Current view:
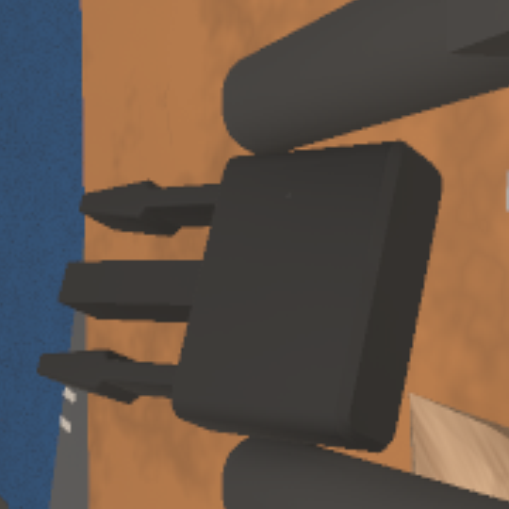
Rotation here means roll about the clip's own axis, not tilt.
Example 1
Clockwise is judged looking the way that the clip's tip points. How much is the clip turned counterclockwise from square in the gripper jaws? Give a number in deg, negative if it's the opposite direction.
-18.5
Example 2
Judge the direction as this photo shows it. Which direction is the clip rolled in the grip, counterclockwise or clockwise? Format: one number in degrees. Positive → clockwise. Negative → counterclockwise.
18.5
